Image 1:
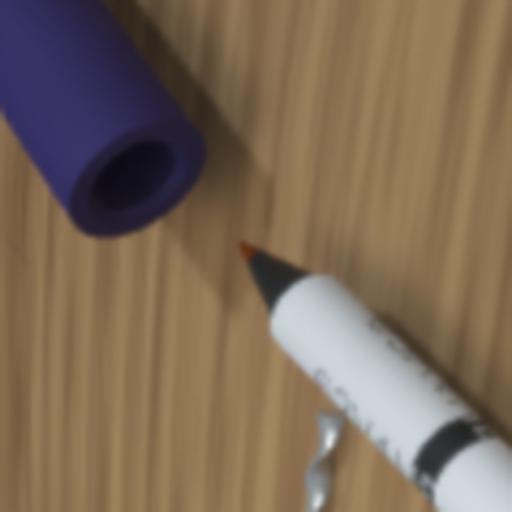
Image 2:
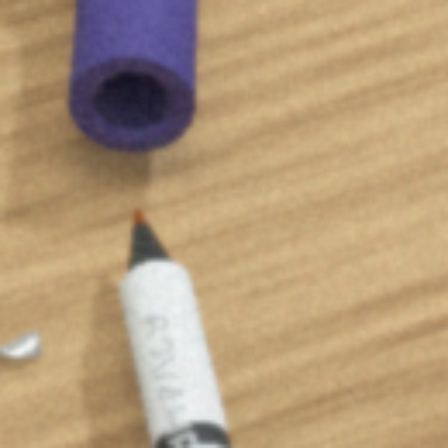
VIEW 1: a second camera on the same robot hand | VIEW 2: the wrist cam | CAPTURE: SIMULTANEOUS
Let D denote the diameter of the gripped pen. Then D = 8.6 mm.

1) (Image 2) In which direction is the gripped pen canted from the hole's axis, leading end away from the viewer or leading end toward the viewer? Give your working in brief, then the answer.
If it were straight, the gripped pen would be seen about 47° from end-on
It's seen about 45° from end-on
Its tail end leans 47 - 45 = 2° toward the viewer, so its leading end points away from the viewer
So: Away

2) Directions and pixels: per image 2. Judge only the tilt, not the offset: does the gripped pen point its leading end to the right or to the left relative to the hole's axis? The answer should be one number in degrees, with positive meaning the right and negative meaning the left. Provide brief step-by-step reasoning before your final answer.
Leading end at (137, 211)
30 mm back along its center line: (179, 392)
If it were straight, that would be at (128, 401)
The difference has a component of 50.3 px to the right
At about 8.64 px/mm, that's 50.3 / 8.64 = 5.8 mm
Its tail end leans asin(5.8 / 30) = 11° that way, so its leading end points to the left
So: -11

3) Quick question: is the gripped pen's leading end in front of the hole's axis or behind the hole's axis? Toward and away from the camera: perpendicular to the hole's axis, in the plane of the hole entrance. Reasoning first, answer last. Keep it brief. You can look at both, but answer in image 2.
Image 2: leading end at (137, 211), hole at (132, 106)
Image 1: leading end at (241, 244), hole at (138, 181)
Let g be the gap along the axis, d the offset away from image 2's camera, and s the offset to the right in image 2
s ≈ 1.3 mm
In image 2 it looks 13.0 mm out along the axis: 0.68 g + 0.73 d = 13.0
In image 1 it looks 5.1 mm across the axis (right is positive): 0.71 d + 0.7 s = 5.1
Solving: g = 12.8 mm, d = 5.9 mm
So: Behind
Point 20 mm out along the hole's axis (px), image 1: (225, 306)
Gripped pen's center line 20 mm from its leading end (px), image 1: (344, 348)
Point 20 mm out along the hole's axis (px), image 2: (126, 221)
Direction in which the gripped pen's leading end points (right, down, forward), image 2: [-0.20, -0.78, 0.59]
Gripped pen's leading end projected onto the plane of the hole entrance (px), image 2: (140, 139)
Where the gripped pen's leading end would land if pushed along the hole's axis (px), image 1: (186, 167)

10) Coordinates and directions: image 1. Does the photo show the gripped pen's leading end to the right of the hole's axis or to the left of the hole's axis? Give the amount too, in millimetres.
5.0 mm right

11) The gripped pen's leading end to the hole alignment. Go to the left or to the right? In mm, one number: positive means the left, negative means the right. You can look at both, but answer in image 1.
5.0
